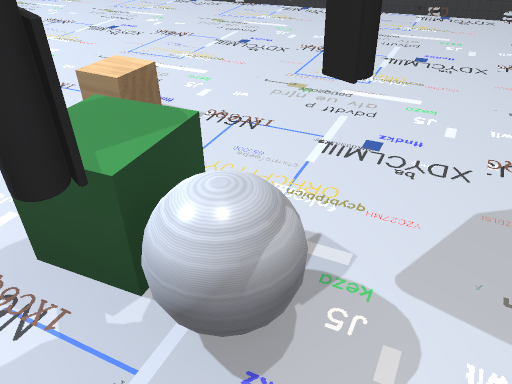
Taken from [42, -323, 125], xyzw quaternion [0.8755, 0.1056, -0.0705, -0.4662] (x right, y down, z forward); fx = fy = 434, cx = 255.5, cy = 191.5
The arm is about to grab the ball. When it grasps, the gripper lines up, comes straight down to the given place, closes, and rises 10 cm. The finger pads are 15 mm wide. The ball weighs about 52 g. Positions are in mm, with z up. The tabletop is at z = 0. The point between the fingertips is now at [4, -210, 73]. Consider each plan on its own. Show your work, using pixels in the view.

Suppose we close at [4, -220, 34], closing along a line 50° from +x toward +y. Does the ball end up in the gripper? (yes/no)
Open fingertips: [85, 305] and [331, 191]
Their height above the table: 34 mm
Way in: clear.
The fingers overlap it by 21 mm from their tips.
Width at the pads: 52 mm
Once gripped, the pads press on it about 10° from head-on.
Weight: about 52 g
Center of mass: [225, 251], 2 mm horizontally from the middle of where it's gripped
The pads can hold that.
Answer: yes

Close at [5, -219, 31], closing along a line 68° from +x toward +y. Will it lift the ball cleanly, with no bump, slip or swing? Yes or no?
Open fingertips: [120, 342] and [305, 182]
Their height above the table: 31 mm
Way in: clear.
The fingers overlap it by 24 mm from their tips.
Width at the pads: 53 mm
Once gripped, the pads press on it about 10° from head-on.
Weight: about 52 g
Center of mass: [225, 251], 4 mm horizontally from the middle of where it's gripped
The pads can hold that.
Answer: Yes
